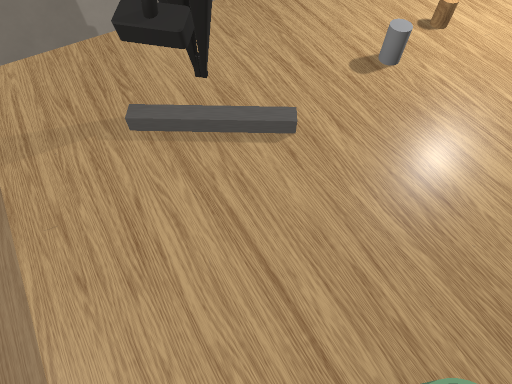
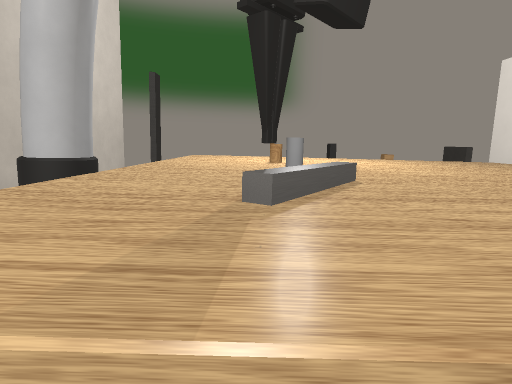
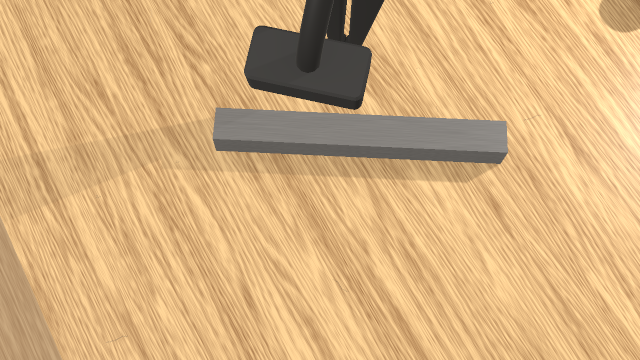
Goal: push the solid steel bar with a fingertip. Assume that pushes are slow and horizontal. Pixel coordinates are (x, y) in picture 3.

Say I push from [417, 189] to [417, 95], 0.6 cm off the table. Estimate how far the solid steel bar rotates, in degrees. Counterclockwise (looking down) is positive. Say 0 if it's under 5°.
28
